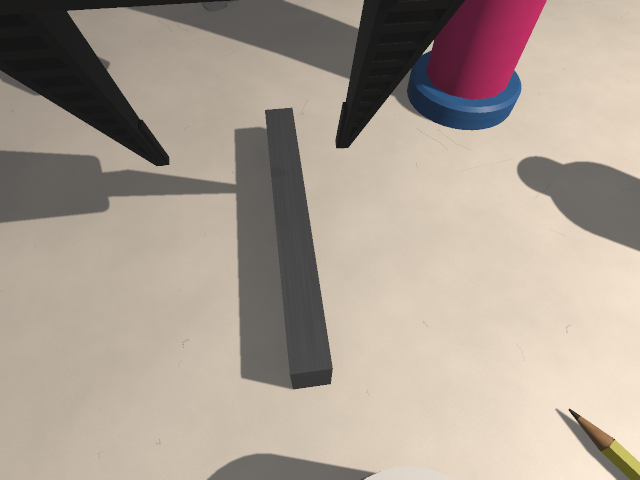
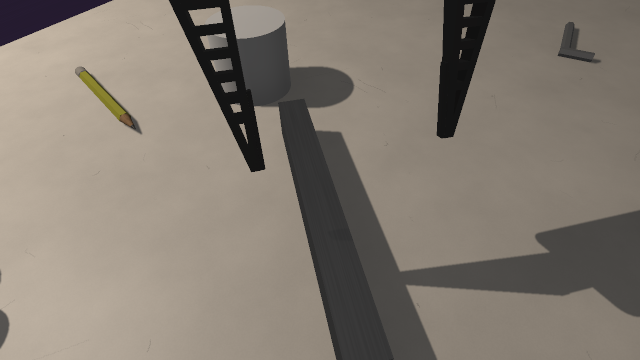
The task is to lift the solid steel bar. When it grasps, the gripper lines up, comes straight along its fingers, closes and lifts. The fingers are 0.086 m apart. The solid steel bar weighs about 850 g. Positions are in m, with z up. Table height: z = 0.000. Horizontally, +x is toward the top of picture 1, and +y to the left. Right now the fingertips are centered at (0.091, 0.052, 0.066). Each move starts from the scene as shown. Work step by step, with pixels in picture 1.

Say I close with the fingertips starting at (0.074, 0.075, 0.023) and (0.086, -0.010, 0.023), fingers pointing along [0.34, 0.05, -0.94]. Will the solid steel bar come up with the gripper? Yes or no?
Open fingertips: (222, 228) and (365, 212)
Their height above the table: 0.023 m
Way in: clear.
The fingers overlap it by 0.008 m from their tips.
Width at the pads: 0.019 m
Once gripped, the pads press on it head-on.
Weight: about 850 g
Center of mass: (292, 225)
The pads can hold that.
Answer: Yes

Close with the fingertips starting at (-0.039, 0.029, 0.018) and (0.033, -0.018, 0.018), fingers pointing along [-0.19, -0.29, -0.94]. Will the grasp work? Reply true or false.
Open fingertips: (292, 444) and (384, 295)
Their height above the table: 0.018 m
Way in: clear.
The fingers overlap it by 0.013 m from their tips.
They meet a corner or a slope.
That's too steep for friction to hold.
Answer: false

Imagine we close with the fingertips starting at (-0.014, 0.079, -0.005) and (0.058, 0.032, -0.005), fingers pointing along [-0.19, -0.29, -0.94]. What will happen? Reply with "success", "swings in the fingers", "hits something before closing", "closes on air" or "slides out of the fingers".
Open fingertips: (201, 395) and (296, 274)
Their height above the table: -0.005 m
Way in: a finger hits the solid steel bar at (275, 228).
Answer: hits something before closing

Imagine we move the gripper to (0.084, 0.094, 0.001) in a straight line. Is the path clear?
Path of the gripper's tip: (254, 152) to (201, 234)
Height above the table: 0.066 m to 0.001 m
After 0.044 m, a finger hits the solid steel bar at (297, 198).
Answer: No

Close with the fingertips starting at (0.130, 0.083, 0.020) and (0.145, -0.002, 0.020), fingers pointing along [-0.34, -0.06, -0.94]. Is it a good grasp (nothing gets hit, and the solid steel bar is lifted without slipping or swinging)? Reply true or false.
Open fingertips: (222, 162) and (347, 147)
Their height above the table: 0.020 m
Way in: clear.
The fingers overlap it by 0.011 m from their tips.
Width at the pads: 0.019 m
Once gripped, the pads press on it head-on.
Weight: about 850 g
Center of mass: (292, 225)
That's more twist than the pads can resist.
Answer: false
